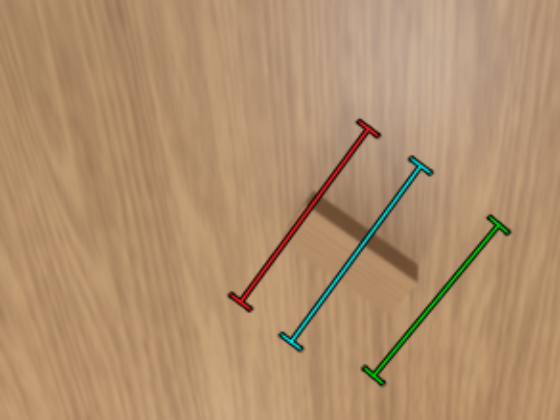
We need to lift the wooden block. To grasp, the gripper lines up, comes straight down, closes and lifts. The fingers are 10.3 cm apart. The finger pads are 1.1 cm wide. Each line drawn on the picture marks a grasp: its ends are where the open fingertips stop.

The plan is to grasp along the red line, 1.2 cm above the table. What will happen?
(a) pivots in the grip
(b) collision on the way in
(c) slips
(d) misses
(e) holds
e
